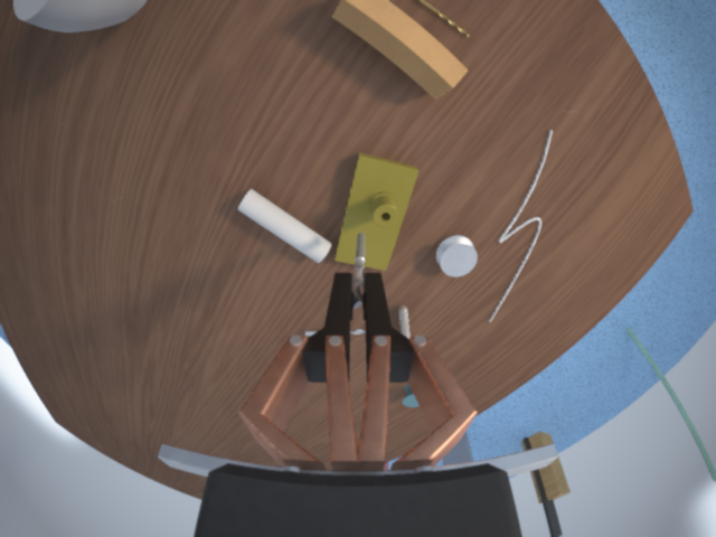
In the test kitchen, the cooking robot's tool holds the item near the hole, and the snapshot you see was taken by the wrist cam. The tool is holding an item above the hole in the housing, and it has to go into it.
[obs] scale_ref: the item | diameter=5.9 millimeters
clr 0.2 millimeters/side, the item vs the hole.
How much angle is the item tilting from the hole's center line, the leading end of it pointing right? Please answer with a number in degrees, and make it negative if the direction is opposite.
2
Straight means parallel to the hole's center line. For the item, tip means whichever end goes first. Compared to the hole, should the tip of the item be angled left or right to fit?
Left.
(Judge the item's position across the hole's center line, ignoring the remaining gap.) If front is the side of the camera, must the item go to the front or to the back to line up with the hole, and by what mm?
To the front, 12.2 mm.
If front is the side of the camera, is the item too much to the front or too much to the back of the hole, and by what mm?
Too much to the back, 12.2 mm.
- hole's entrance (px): (385, 216)
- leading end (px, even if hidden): (361, 236)
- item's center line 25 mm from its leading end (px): (360, 254)
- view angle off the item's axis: 29°
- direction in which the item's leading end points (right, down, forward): [0.03, -0.57, 0.82]
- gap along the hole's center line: 1.3 mm
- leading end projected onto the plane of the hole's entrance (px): (361, 235)
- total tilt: 3°
